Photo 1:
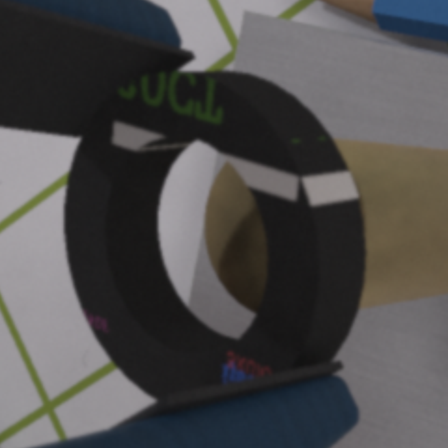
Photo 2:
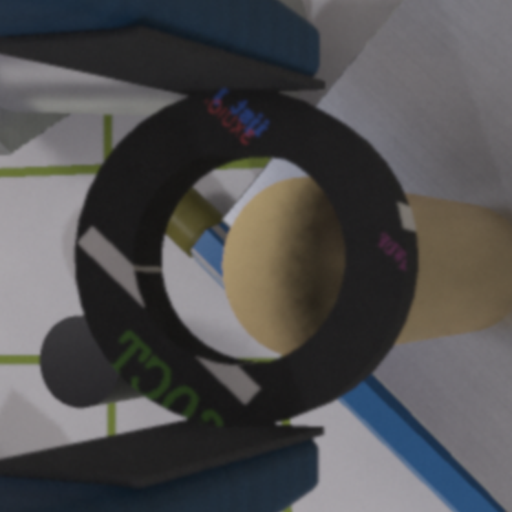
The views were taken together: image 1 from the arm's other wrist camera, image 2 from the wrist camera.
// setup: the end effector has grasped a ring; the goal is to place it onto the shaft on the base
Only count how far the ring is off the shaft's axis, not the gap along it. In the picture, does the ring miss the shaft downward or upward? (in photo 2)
It misses upward in the picture.
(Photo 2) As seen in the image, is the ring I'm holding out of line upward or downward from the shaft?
upward
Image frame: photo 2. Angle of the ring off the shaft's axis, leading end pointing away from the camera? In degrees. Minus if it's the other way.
11
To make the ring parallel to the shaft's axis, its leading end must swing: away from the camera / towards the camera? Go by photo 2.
towards
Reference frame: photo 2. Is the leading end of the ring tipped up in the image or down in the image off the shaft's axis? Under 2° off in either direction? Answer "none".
none
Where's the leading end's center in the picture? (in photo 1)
(234, 236)
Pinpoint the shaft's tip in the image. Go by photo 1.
(282, 227)
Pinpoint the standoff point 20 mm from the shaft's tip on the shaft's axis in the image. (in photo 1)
(184, 231)
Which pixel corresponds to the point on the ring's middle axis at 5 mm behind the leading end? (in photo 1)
(203, 242)
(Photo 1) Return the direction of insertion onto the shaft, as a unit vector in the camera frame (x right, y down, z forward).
[0.37, -0.05, 0.93]
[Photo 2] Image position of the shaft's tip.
(304, 267)
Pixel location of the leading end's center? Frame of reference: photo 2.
(261, 259)
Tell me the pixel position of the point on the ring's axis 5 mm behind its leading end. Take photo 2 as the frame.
(247, 258)
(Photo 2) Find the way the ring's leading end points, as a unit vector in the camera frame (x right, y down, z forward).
[0.08, 0.01, 1.00]
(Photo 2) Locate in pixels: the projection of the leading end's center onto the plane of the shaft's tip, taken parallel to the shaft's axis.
(304, 260)
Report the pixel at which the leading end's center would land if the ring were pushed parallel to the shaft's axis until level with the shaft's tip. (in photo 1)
(286, 234)
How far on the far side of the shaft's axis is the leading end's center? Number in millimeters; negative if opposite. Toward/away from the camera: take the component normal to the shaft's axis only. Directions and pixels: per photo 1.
0
